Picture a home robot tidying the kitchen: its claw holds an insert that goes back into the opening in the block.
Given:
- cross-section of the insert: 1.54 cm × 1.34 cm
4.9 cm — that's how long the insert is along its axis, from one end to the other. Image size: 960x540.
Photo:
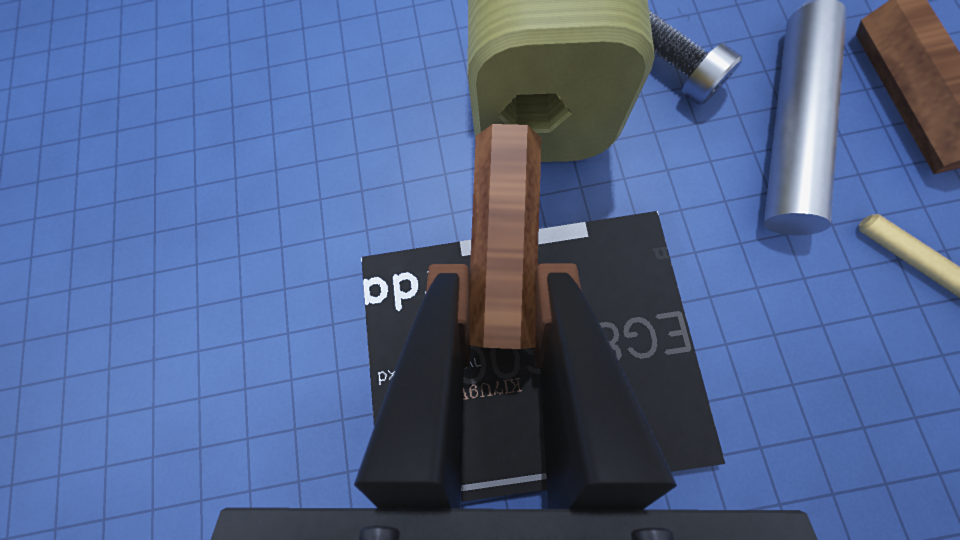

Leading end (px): (508, 136)
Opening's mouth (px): (534, 115)
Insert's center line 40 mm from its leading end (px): (502, 307)
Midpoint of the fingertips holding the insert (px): (501, 290)
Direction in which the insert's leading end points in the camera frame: [0.04, -0.99, 0.10]
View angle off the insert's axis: 67°
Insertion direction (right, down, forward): [0.00, -0.97, 0.25]
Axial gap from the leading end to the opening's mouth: 6 mm
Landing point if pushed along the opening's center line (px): (508, 115)
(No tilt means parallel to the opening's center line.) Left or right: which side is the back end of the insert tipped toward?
Left
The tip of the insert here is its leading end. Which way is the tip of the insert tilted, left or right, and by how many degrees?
Right, 3 degrees
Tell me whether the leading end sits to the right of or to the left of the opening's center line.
Left
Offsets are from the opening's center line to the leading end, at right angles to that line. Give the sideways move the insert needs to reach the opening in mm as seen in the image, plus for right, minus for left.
+6 mm
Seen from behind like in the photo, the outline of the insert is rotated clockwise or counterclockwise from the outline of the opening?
clockwise
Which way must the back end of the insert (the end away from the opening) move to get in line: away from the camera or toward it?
Toward it
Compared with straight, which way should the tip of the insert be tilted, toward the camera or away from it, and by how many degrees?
Away from the camera, 8°
